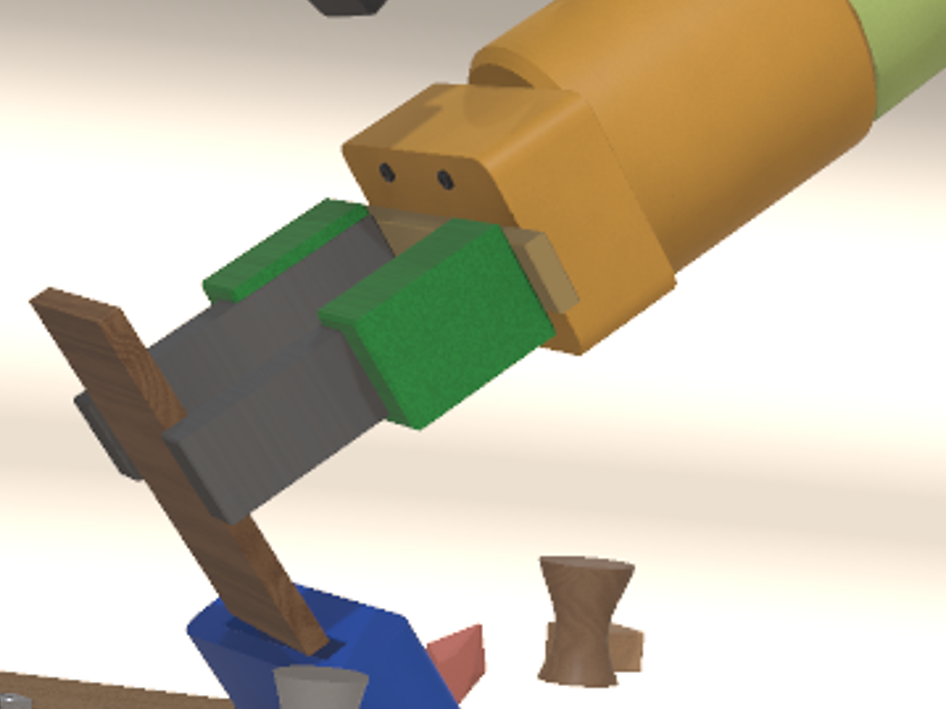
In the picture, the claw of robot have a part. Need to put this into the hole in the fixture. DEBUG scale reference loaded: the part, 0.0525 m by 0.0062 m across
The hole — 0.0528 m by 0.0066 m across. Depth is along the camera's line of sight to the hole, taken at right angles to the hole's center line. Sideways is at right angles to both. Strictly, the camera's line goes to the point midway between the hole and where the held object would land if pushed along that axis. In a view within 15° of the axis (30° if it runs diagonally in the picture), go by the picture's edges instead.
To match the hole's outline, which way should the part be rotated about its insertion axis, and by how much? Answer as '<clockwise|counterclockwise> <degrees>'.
counterclockwise 7

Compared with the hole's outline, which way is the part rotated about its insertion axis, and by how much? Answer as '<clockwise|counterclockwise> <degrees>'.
clockwise 7

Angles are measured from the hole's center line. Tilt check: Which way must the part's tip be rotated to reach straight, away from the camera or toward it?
The tip must be rotated 2° away from the camera.

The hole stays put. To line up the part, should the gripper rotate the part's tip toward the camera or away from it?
Rotate the tip 2° away from the camera.
